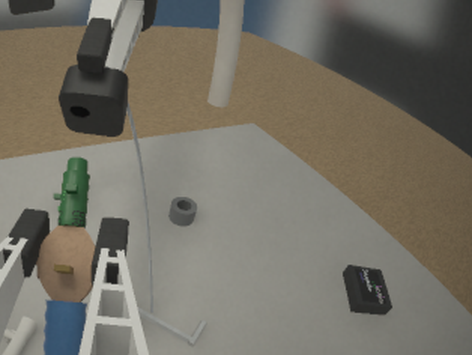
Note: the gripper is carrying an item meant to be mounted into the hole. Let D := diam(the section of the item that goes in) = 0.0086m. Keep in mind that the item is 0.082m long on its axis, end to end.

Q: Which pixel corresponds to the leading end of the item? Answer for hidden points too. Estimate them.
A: [78, 161]
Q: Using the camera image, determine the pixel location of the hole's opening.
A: [79, 112]
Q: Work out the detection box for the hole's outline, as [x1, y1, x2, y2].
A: [69, 106, 89, 117]
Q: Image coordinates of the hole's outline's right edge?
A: [89, 114]
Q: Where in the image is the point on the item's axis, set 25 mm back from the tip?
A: [72, 220]
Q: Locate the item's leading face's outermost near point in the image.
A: [79, 157]
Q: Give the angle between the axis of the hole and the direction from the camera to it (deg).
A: 59
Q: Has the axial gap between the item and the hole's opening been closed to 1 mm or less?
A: No
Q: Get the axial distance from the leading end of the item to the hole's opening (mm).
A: 22.5
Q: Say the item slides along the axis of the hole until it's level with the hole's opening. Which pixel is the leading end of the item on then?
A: [88, 115]
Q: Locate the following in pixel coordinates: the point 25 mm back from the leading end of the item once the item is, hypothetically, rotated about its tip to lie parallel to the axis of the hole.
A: [65, 219]
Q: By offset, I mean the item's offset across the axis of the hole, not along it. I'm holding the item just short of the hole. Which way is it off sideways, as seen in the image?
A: Right.
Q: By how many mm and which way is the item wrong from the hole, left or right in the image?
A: 4.3 mm right
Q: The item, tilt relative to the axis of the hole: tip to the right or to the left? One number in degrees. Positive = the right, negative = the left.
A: -6
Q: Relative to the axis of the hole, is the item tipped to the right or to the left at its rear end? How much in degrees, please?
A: 6° right
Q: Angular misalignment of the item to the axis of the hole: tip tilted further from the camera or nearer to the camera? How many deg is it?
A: 2° further
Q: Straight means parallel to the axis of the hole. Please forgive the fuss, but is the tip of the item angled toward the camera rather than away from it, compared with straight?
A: No
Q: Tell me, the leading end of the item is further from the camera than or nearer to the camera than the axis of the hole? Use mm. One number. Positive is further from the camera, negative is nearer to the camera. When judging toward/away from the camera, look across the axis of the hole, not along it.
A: 0.8
